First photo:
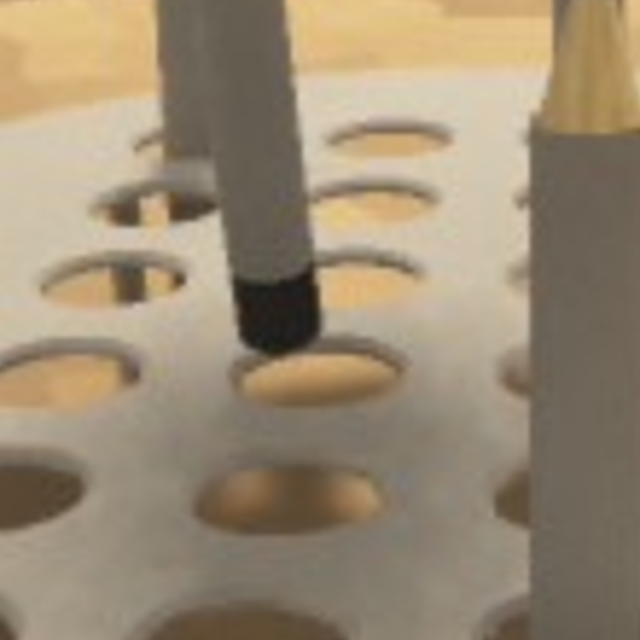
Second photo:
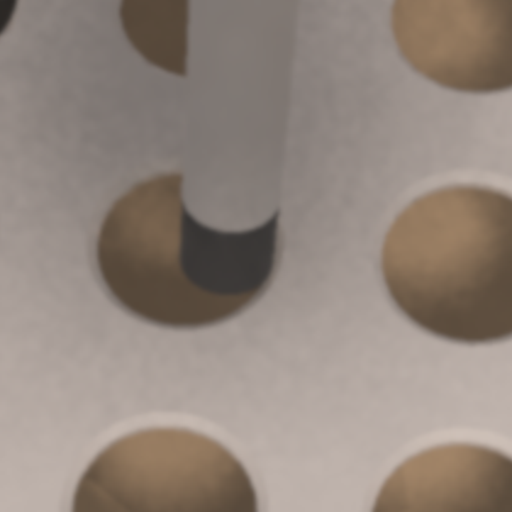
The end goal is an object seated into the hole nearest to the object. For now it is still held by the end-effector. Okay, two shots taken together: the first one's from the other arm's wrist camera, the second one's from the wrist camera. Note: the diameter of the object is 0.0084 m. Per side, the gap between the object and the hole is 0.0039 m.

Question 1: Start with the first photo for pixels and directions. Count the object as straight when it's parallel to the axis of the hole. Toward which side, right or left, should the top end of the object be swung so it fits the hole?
right
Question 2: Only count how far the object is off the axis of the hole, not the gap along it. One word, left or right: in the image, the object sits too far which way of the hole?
left
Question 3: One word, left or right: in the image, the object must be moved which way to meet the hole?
right
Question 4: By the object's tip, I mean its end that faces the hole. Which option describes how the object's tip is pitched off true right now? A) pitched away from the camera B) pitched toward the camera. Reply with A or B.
A
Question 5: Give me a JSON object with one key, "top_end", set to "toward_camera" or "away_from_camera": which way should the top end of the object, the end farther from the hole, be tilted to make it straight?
{"top_end": "away_from_camera"}
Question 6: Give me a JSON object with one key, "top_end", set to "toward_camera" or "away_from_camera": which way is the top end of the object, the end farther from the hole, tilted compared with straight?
{"top_end": "toward_camera"}
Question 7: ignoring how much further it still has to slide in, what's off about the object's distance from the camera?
it's too far
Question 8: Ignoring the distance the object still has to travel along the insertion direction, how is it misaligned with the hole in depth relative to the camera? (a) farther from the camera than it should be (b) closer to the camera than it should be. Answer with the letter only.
a
